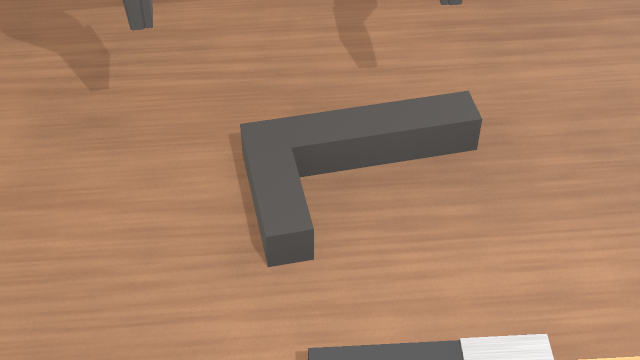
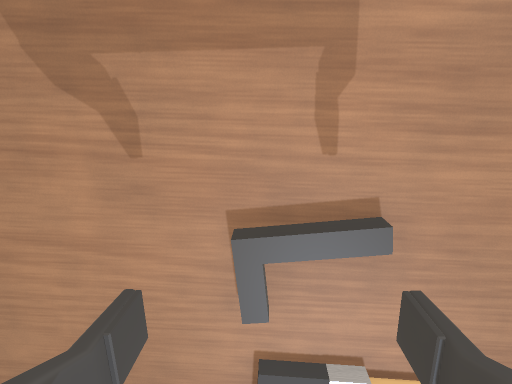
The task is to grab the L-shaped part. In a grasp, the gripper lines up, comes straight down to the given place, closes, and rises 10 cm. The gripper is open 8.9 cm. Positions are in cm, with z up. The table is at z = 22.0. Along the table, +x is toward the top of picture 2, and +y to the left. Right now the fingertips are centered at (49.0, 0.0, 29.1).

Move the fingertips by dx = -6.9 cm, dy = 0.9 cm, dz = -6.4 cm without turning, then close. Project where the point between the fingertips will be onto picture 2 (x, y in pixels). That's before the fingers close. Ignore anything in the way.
(253, 339)

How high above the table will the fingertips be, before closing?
0.6 cm

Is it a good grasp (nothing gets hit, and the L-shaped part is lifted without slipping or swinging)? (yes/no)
no

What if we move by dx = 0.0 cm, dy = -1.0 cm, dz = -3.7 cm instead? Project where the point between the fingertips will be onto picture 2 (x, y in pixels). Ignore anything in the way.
(290, 263)
